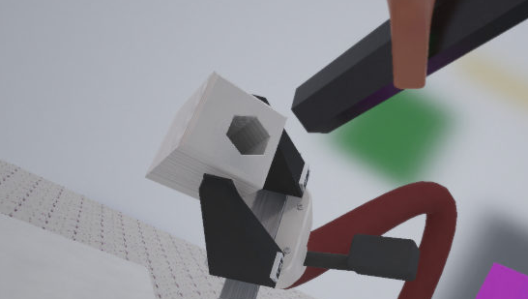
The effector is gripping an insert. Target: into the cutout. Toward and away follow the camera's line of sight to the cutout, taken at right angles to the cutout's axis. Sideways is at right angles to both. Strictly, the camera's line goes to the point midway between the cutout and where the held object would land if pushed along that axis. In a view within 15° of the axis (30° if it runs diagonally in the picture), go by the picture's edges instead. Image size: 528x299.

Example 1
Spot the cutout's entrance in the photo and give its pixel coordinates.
(249, 135)
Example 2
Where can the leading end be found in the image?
(311, 112)
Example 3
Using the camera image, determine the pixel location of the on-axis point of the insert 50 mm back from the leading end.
(412, 45)
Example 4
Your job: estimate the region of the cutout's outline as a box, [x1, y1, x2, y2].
[227, 115, 269, 154]
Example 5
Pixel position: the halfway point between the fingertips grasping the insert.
(410, 51)
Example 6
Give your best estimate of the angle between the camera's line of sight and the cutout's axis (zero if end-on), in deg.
32 degrees
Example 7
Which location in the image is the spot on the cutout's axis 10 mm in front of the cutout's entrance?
(260, 127)
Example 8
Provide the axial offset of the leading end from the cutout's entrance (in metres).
0.0392 m
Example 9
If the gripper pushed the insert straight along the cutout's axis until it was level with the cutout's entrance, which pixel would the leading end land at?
(263, 142)
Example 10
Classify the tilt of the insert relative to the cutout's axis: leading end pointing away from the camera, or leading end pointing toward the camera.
toward
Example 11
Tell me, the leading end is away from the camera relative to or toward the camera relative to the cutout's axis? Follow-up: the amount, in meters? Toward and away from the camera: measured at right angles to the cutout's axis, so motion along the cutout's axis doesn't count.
away, 0.0034 m
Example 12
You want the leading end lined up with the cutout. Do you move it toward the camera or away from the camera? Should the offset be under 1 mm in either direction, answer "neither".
toward
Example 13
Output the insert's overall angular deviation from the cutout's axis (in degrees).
6 degrees
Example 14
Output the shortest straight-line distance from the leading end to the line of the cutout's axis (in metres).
0.0067 m
